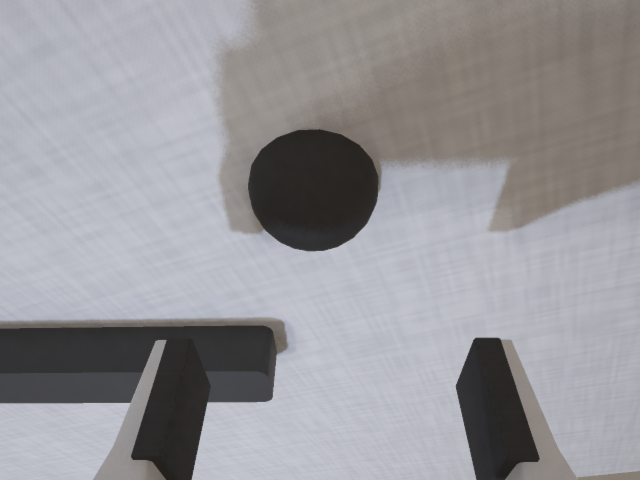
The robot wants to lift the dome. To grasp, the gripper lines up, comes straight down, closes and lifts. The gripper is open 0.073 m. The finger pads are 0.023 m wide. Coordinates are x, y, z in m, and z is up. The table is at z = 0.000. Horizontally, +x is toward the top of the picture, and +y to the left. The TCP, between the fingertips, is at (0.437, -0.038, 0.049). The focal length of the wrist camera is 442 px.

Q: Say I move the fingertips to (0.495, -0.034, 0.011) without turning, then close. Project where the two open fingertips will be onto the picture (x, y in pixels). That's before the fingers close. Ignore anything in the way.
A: (178, 107) and (468, 102)

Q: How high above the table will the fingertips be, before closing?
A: 0.011 m

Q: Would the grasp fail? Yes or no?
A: Yes
